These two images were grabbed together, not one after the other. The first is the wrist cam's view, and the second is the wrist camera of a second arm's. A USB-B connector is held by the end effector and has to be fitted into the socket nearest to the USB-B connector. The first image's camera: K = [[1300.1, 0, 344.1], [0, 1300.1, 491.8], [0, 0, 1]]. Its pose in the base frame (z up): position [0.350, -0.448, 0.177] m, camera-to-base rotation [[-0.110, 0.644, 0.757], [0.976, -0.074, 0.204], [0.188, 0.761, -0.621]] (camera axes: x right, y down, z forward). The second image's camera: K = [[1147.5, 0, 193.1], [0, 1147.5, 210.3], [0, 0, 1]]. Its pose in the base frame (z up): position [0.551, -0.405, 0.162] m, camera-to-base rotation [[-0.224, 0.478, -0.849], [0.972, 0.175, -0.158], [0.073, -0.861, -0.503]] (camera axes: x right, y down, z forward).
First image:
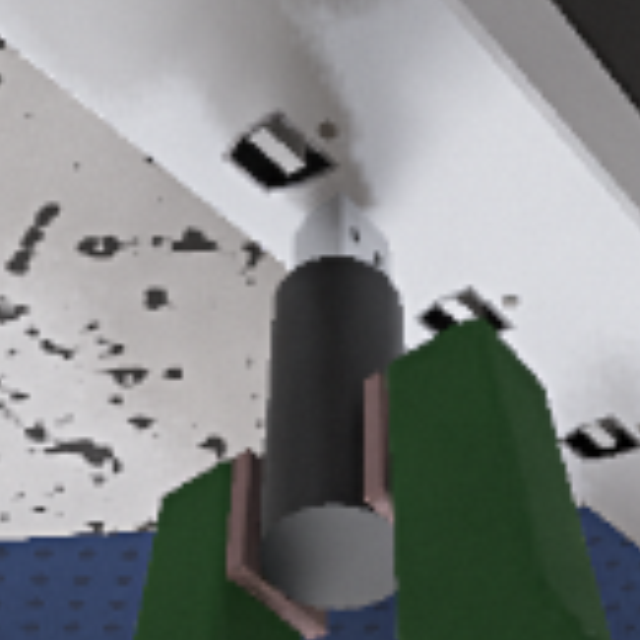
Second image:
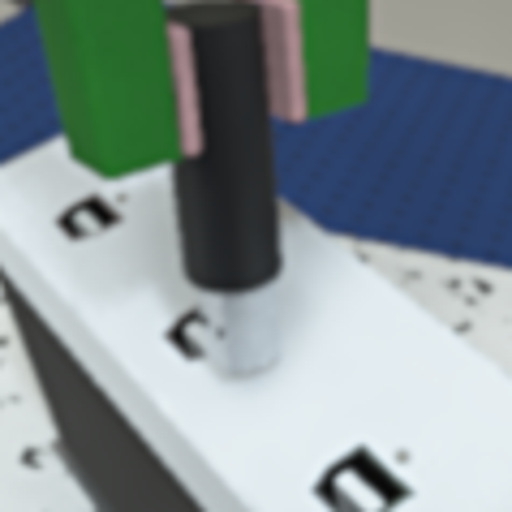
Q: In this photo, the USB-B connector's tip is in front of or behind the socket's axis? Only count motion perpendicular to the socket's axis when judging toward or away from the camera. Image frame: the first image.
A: Behind
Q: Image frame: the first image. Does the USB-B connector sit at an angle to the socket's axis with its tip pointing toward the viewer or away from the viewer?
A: Away
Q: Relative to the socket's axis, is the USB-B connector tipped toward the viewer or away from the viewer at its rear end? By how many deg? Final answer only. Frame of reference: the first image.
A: Toward, 16 degrees
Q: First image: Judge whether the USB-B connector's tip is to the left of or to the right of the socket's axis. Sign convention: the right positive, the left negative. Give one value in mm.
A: 6.8
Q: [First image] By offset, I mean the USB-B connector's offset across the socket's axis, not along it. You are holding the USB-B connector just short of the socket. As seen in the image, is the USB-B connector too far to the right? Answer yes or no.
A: Yes
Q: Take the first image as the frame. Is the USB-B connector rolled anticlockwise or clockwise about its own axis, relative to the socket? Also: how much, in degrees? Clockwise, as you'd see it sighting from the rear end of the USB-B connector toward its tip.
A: 0 degrees
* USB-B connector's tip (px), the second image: [241, 356]
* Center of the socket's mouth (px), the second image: [202, 332]
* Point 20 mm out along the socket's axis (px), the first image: [261, 320]
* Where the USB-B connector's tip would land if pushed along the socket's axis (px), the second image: [245, 372]
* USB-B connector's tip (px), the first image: [338, 233]
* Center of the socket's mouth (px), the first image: [276, 157]
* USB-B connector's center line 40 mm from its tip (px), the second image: [210, 52]
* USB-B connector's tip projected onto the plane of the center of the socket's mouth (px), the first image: [339, 210]
